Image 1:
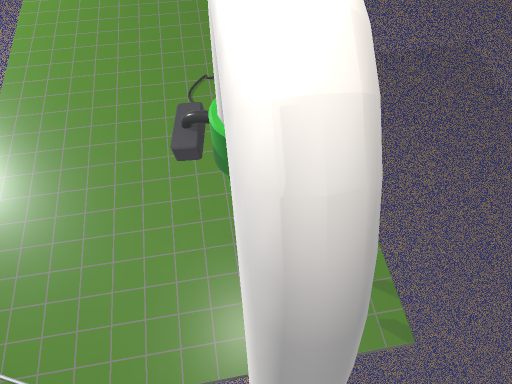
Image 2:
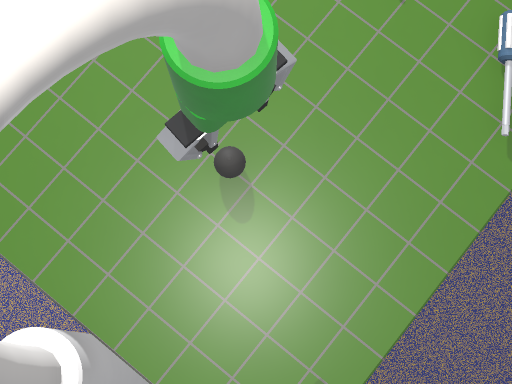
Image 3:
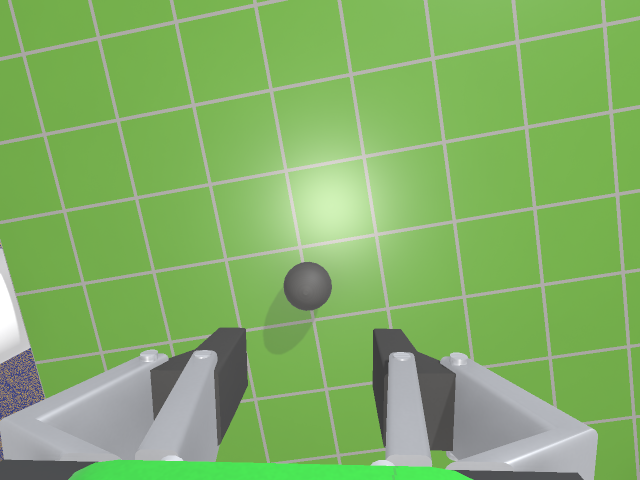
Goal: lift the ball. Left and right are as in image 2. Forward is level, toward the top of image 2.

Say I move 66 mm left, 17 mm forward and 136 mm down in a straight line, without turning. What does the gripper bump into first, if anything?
The table
